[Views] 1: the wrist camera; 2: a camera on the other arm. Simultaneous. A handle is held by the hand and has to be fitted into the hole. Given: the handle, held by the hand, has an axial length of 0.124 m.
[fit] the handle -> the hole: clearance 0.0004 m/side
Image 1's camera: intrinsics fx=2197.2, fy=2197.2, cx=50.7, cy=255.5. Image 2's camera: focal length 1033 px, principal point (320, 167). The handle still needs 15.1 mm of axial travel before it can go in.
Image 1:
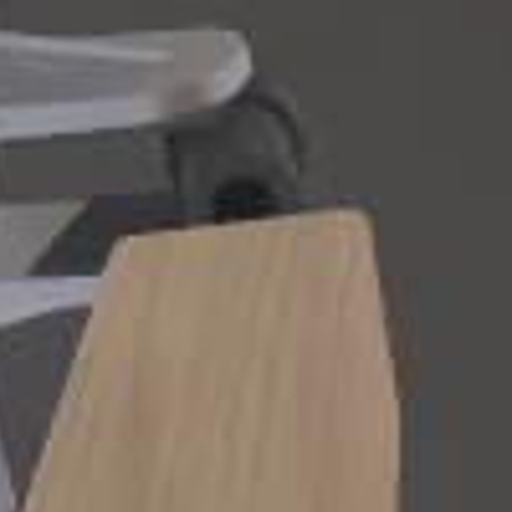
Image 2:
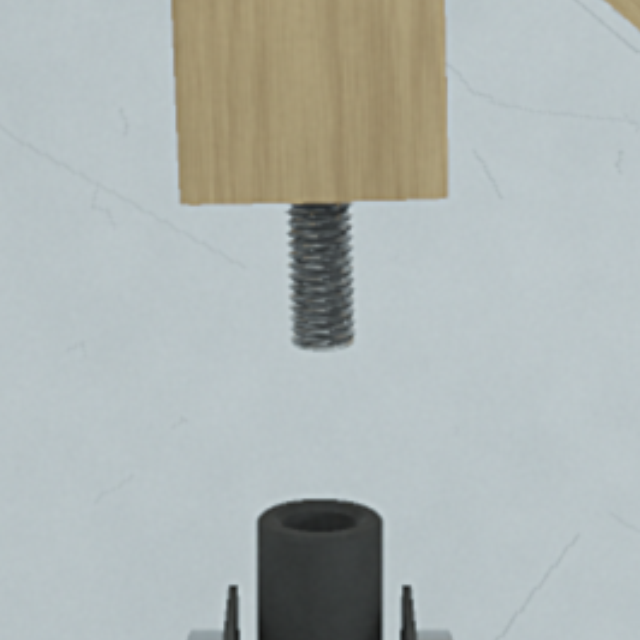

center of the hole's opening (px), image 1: (244, 211)
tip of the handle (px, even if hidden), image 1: (270, 272)
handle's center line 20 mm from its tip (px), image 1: (252, 368)
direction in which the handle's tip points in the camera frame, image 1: [0.16, -0.38, 0.91]
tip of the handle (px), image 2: (323, 342)
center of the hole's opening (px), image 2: (320, 516)
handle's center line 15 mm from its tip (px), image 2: (318, 177)
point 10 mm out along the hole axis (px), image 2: (320, 403)
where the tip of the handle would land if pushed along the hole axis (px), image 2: (323, 511)
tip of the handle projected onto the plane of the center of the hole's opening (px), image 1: (258, 210)
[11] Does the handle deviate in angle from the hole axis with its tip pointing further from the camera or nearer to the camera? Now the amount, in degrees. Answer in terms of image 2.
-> 8° further
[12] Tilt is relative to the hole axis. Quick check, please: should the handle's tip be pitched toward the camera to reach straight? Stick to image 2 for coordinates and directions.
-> Yes
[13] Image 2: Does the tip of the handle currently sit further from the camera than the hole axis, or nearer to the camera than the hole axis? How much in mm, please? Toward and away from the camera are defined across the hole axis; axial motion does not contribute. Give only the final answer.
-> 1.3 mm further
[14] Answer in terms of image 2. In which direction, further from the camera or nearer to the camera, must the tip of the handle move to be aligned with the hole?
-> nearer
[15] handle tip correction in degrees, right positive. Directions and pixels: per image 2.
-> -2
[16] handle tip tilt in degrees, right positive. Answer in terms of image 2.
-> 2
